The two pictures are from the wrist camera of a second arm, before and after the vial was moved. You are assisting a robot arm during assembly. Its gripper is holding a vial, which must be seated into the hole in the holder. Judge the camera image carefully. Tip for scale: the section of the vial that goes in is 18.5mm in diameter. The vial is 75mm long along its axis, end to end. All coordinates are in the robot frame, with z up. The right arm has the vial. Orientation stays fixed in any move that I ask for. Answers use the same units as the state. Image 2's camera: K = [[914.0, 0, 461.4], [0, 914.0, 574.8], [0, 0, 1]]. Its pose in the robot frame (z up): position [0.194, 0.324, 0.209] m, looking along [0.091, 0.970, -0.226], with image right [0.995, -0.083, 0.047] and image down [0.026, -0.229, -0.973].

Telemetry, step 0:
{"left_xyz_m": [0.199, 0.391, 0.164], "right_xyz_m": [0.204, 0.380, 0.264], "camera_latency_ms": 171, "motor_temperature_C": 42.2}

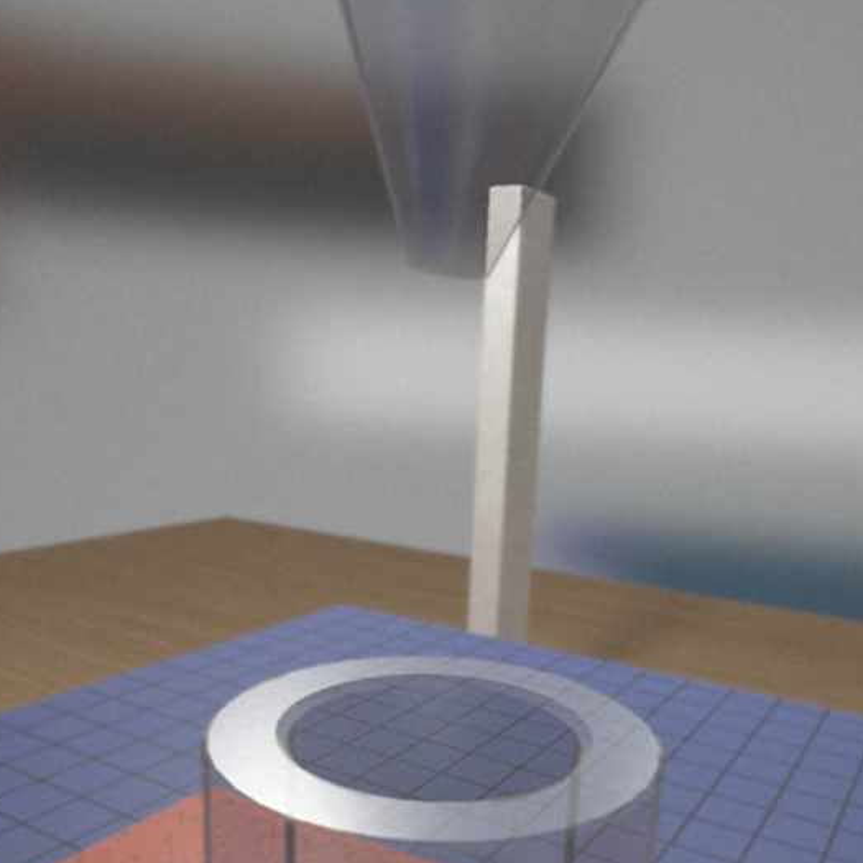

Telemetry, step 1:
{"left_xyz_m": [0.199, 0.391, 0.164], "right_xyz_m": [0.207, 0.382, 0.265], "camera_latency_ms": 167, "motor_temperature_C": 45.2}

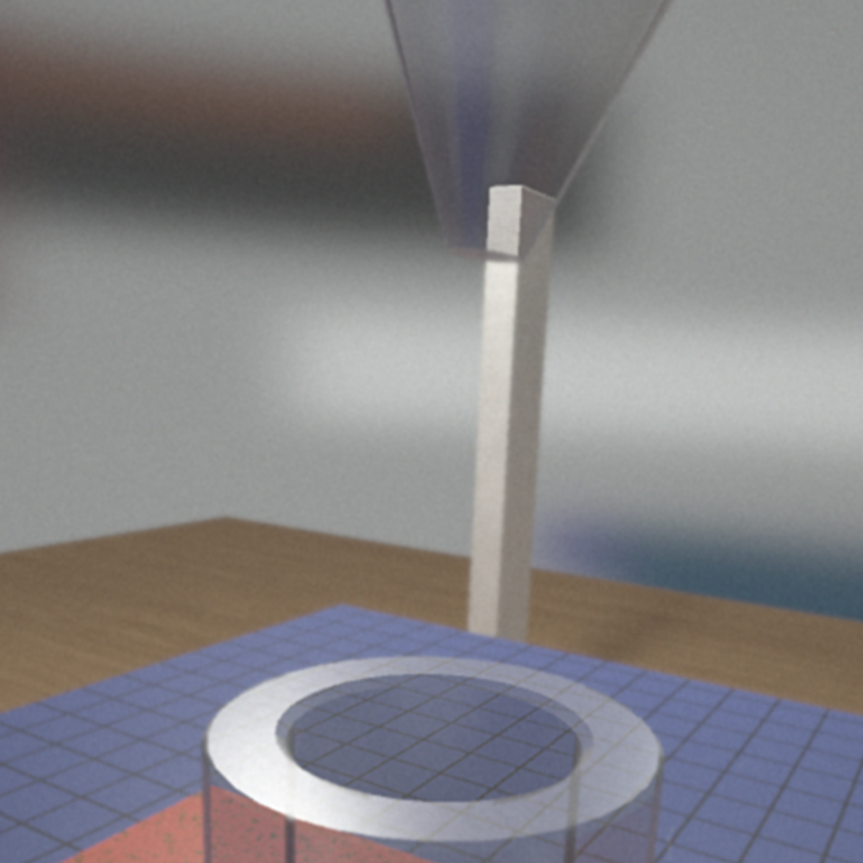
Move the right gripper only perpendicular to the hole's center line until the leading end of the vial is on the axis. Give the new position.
[0.205, 0.381, 0.265]

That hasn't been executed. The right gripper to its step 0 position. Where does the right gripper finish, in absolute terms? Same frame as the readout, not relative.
[0.204, 0.380, 0.264]
